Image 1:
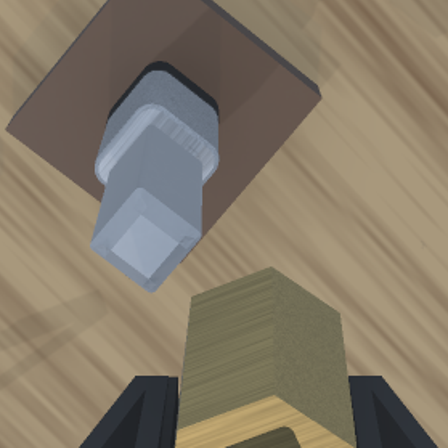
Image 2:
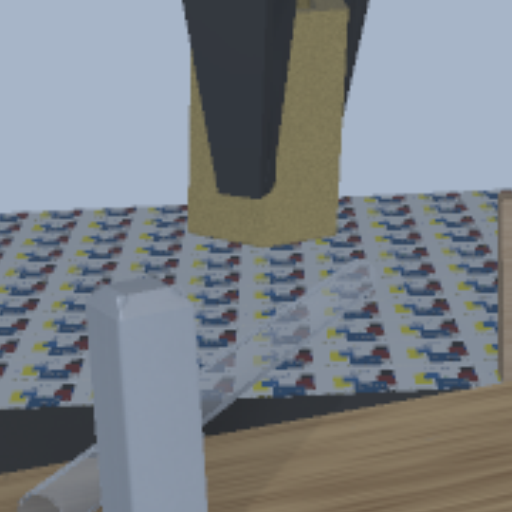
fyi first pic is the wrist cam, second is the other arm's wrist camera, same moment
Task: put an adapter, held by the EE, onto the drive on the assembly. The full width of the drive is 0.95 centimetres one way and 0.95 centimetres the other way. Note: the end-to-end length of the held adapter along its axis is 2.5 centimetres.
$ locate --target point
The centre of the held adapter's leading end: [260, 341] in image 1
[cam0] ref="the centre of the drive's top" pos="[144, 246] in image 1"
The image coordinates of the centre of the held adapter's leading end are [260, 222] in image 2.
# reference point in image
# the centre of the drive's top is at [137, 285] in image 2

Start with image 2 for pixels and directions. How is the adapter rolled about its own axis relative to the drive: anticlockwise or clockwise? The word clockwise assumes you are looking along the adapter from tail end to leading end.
Clockwise

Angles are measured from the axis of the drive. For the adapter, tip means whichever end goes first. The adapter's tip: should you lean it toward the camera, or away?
toward

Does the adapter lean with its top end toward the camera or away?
toward

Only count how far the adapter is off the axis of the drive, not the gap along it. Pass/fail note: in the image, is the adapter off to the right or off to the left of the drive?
Off to the right

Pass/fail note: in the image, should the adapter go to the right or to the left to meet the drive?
To the left

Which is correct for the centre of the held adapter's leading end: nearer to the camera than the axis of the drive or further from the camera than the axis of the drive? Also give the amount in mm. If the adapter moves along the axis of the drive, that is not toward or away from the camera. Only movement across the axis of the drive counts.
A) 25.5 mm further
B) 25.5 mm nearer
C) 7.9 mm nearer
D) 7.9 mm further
D

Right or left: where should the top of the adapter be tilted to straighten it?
left

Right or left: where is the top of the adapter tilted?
right
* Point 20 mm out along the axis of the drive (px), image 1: [134, 319]
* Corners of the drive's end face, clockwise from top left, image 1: [139, 201], [192, 241], [150, 291], [96, 251]
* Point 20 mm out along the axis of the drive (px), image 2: [124, 105]
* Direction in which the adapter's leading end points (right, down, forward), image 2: [-0.03, 0.93, 0.36]
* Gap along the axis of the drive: 4.4 mm
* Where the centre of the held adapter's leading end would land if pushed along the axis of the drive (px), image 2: [262, 259]
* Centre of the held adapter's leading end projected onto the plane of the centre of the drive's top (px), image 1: [259, 325]
